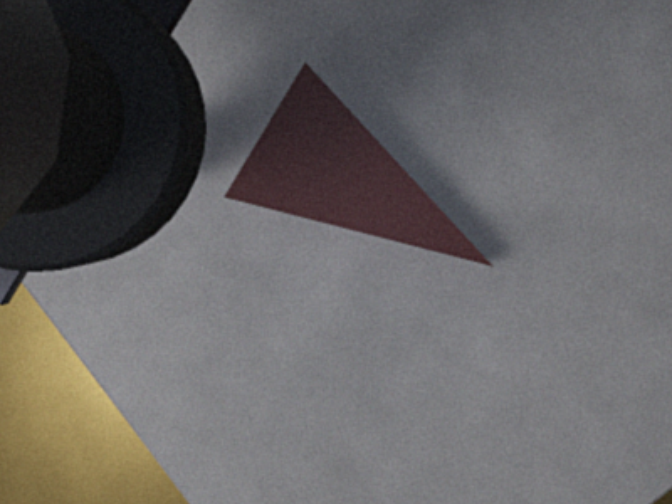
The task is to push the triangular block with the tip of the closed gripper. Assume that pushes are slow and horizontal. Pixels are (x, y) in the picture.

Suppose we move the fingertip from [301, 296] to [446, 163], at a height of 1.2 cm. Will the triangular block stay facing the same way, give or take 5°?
No
